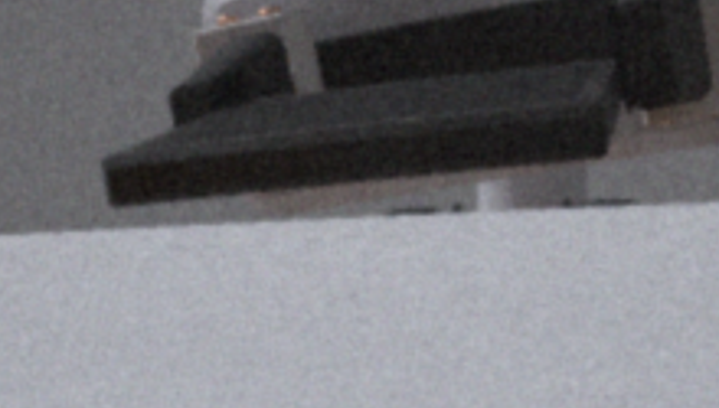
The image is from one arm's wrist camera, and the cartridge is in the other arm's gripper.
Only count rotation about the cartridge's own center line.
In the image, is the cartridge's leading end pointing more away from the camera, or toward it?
toward

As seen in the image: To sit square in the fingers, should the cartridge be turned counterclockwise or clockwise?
counterclockwise

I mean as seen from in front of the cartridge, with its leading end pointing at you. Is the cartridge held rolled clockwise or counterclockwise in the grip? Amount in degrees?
clockwise, 4 deg
